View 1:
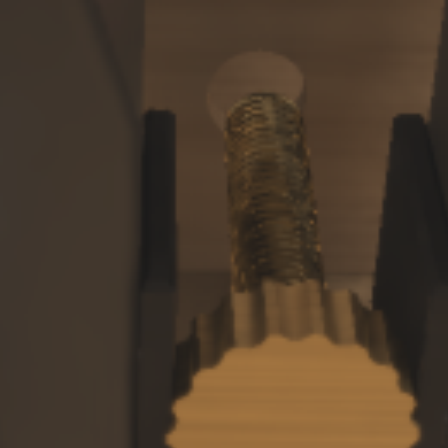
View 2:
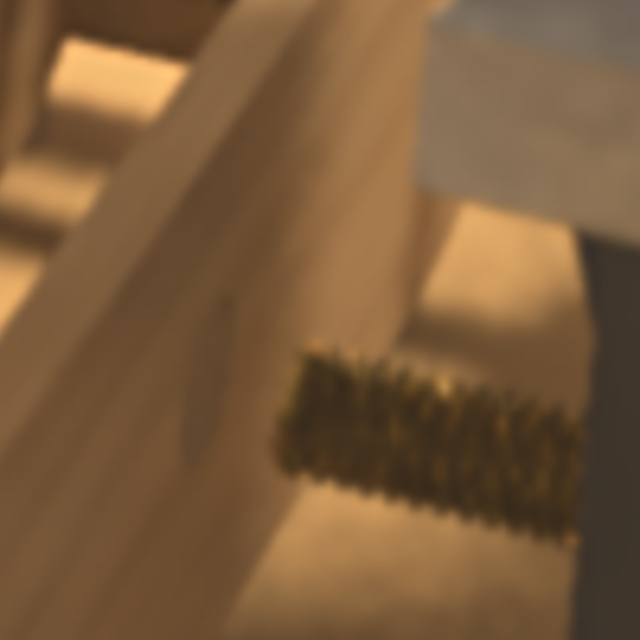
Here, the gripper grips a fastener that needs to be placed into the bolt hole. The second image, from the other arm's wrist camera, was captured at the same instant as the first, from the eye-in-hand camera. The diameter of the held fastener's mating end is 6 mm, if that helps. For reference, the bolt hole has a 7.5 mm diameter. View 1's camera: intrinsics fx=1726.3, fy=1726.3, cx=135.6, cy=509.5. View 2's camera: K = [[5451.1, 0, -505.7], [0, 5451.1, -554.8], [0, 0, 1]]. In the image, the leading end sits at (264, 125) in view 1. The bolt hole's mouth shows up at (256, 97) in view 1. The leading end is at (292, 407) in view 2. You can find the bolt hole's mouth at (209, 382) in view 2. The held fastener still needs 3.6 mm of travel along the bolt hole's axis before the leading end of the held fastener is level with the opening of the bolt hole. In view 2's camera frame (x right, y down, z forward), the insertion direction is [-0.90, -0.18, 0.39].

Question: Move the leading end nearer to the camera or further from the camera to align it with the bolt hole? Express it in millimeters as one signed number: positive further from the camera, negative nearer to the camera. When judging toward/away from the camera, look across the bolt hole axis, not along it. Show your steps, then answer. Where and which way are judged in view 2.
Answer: View 2: leading end at (292, 407), bolt hole at (209, 382)
View 1: leading end at (264, 125), bolt hole at (256, 97)
Let g be the gap along the axis, d the offset away from view 2's camera, and s the offset downward in view 2
s ≈ 0.2 mm
In view 2 it looks 3.6 mm out along the axis: 0.97 g + 0.24 d = 3.6
In view 1 it looks 0.3 mm across the axis (right is positive): 0.75 d - 0.66 s = 0.3
Solving: g = 3.6 mm, d = 0.6 mm
Answer: -0.6
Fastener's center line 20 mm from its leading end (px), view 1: (277, 273)
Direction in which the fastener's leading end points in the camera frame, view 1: [0.01, -0.65, 0.76]
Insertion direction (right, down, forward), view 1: [0.01, -0.65, 0.76]
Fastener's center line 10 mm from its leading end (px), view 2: (525, 467)
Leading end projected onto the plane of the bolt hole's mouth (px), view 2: (211, 387)
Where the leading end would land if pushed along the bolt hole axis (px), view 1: (261, 102)
